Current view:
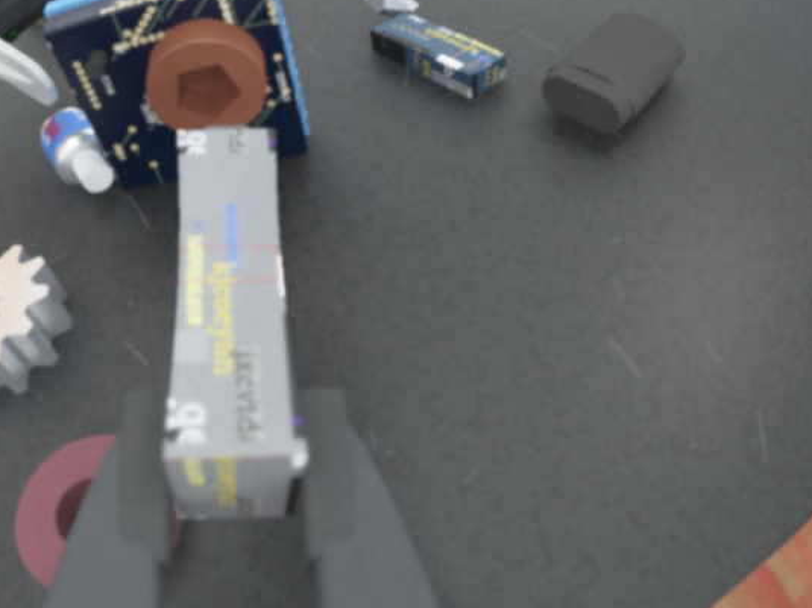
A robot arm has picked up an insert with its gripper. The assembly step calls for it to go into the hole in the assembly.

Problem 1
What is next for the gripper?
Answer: Turn the insert 13° anticlockwise, as seen from its back end. Move the insert 5.1 mm to the left and 3.4 mm further from the camera. Then slide it straight in.
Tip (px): (226, 144)
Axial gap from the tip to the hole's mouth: 28.4 mm
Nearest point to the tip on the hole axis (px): (205, 155)
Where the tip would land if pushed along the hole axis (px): (225, 80)
